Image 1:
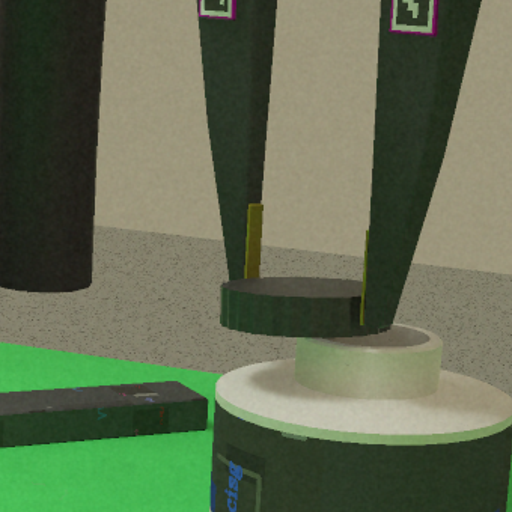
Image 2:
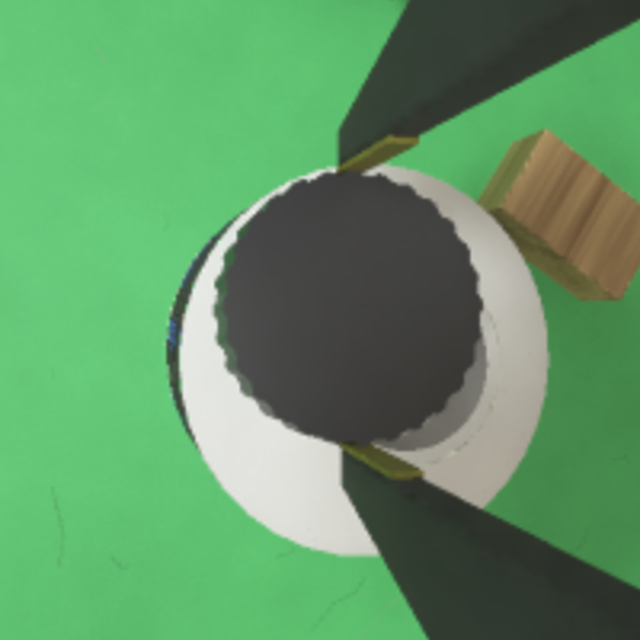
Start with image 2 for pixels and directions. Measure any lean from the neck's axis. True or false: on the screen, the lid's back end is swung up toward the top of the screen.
True
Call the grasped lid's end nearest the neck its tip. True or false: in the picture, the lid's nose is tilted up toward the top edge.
False
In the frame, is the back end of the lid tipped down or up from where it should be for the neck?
up
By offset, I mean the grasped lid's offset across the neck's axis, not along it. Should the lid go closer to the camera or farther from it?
Farther
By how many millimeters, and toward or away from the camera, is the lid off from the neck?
17.6 mm toward the camera.
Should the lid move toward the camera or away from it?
away
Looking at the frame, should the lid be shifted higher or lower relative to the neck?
Lower
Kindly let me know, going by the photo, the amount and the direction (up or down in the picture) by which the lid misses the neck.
Up, 9.8 mm
